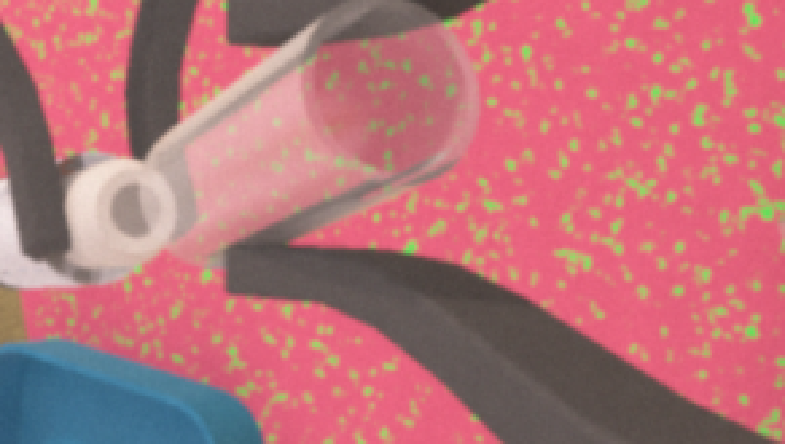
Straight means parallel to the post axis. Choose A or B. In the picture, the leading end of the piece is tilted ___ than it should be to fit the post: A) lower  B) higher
A
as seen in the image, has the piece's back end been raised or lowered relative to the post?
it's been raised.
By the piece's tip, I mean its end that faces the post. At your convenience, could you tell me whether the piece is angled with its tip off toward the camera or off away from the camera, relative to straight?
Toward
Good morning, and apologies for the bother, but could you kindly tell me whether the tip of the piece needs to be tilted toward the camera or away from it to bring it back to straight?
Away
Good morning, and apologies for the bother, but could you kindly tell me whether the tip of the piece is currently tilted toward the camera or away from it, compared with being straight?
Toward
